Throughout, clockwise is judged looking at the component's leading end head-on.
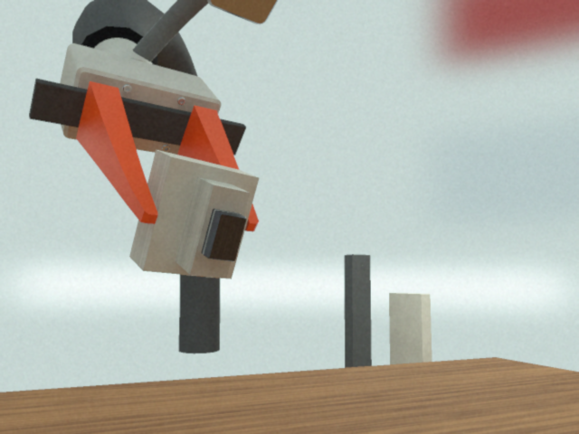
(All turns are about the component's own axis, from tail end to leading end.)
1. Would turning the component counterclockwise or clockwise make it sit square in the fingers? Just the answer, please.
Counterclockwise
